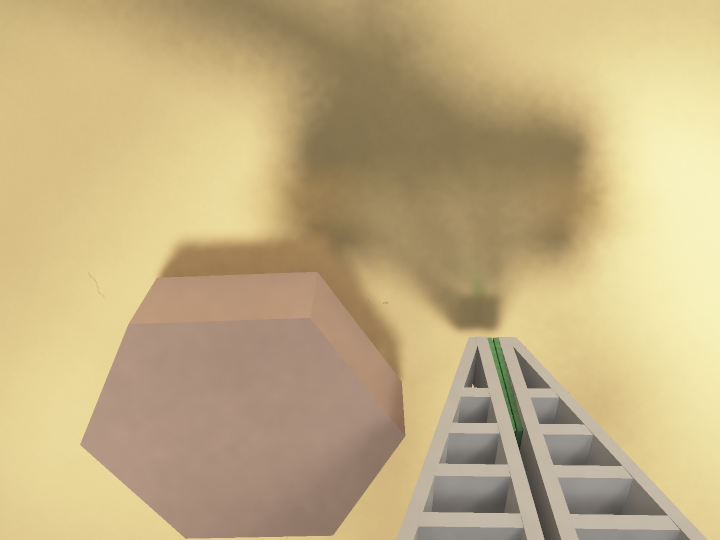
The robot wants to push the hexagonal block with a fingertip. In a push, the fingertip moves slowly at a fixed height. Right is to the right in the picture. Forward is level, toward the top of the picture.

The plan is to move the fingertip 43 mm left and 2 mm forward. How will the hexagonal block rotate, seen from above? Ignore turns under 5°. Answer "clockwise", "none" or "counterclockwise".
counterclockwise
